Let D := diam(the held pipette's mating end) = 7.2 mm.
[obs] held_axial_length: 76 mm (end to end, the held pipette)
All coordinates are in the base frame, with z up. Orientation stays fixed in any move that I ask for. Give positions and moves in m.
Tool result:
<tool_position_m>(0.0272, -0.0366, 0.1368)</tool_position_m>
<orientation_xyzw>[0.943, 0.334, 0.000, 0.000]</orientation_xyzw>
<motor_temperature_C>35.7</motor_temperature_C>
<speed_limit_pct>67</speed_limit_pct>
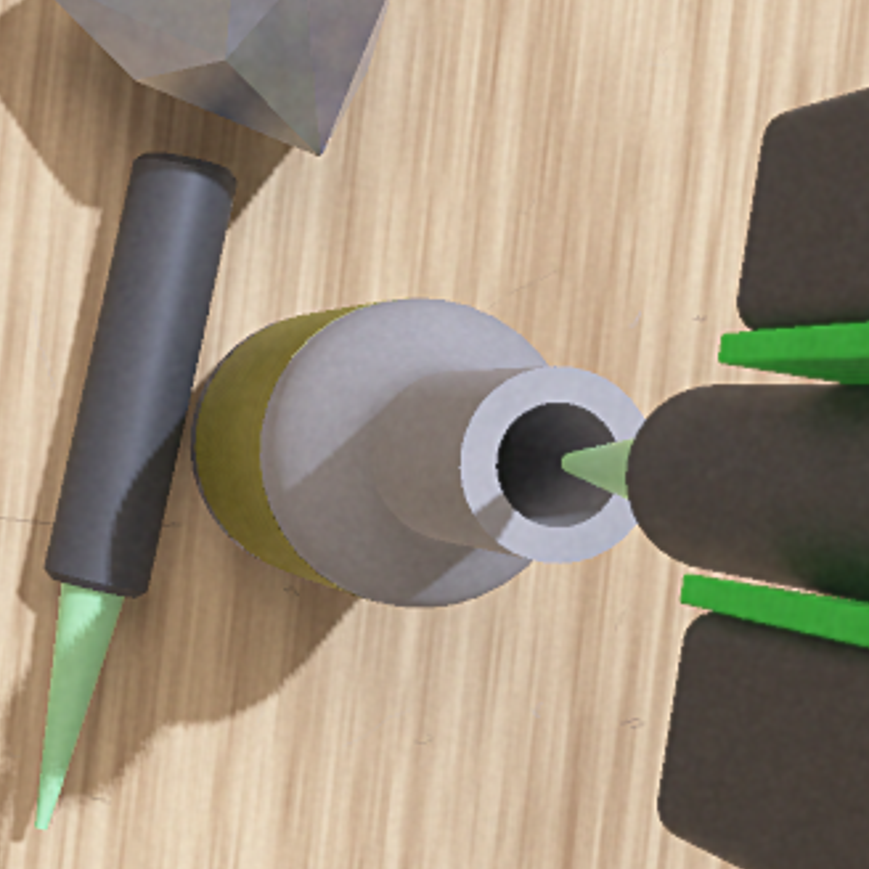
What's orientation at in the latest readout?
[0.943, 0.334, 0.000, 0.000]
